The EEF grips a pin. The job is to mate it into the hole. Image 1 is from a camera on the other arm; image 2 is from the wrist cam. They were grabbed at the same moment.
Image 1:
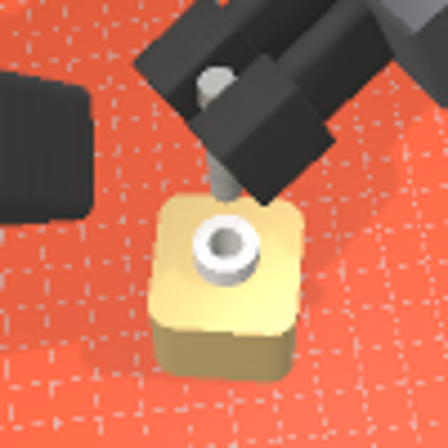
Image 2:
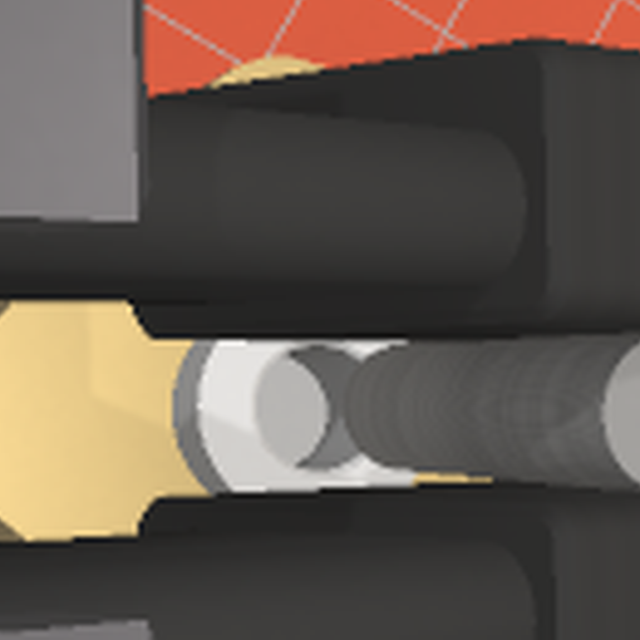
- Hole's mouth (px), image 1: (225, 242)
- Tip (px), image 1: (226, 188)
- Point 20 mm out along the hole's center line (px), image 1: (224, 187)
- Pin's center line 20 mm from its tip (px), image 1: (220, 123)
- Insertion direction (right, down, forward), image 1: [0.05, 0.42, 0.91]
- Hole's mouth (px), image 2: (320, 407)
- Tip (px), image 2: (405, 407)
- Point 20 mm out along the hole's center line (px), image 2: (436, 396)
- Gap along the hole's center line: 18.1 mm
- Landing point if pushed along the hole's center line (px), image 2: (304, 415)
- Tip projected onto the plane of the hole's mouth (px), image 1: (228, 238)
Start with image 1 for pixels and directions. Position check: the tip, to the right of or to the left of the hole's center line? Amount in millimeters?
0.5 mm right
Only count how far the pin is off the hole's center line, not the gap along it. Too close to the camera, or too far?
Too far.
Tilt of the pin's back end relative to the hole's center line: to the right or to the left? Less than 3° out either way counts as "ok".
ok
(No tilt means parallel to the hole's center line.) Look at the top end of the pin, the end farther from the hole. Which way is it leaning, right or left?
Left
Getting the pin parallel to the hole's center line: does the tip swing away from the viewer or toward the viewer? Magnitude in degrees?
1° away
